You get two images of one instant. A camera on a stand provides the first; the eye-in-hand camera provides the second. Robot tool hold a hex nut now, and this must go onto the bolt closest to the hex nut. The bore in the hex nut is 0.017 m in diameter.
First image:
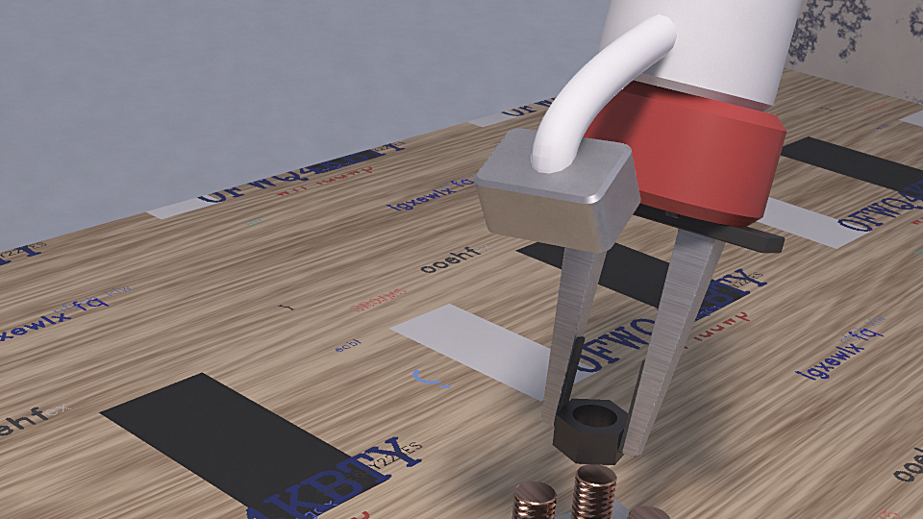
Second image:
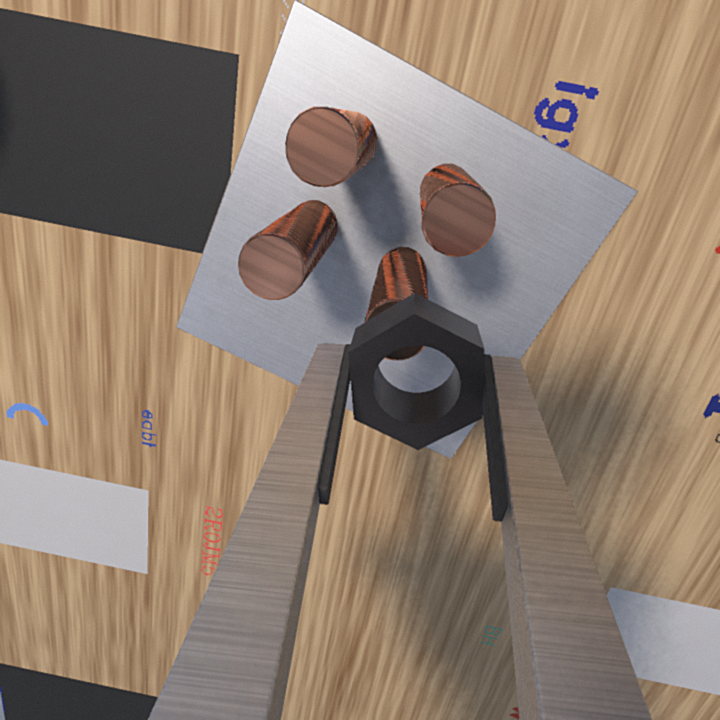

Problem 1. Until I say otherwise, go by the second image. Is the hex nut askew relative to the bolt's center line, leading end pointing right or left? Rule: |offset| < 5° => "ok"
ok
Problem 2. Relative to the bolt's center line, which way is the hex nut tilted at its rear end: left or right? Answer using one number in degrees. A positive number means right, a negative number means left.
0
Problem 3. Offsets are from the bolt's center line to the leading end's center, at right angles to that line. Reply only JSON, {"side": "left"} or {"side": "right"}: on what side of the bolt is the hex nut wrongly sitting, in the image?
{"side": "right"}
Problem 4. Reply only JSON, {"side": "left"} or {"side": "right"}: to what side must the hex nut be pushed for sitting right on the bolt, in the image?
{"side": "left"}
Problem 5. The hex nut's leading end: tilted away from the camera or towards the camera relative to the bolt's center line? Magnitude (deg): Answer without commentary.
0°
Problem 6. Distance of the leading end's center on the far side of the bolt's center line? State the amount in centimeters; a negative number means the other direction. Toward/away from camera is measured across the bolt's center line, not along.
+0.26
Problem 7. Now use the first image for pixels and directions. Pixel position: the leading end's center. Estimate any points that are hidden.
(591, 447)
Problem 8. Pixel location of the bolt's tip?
(596, 474)
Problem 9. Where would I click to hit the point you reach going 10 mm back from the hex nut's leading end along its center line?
(593, 424)
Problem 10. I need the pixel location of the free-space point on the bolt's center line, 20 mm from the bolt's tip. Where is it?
(602, 428)
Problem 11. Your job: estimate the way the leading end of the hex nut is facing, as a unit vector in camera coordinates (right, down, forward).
[-0.07, 0.92, 0.40]
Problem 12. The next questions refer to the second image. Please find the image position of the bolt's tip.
(396, 331)
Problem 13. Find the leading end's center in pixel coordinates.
(416, 357)
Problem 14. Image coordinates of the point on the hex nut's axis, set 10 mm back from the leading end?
(416, 377)
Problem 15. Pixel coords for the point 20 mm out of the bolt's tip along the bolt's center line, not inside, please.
(393, 367)
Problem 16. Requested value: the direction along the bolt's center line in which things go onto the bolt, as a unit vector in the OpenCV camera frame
[0.10, -0.40, 0.91]
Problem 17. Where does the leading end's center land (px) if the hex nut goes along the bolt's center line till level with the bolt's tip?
(416, 342)
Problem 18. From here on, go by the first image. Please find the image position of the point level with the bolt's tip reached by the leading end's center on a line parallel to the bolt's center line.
(588, 467)
